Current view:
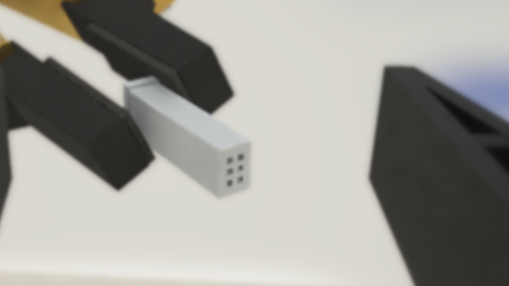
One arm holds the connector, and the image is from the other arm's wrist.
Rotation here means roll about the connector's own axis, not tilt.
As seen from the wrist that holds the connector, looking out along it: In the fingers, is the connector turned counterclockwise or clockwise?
Counterclockwise
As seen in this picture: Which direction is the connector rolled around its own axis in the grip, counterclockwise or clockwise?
Clockwise
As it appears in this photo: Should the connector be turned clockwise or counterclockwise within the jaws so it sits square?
Counterclockwise
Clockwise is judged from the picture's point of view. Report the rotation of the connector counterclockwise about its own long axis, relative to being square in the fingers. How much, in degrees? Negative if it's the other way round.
-27
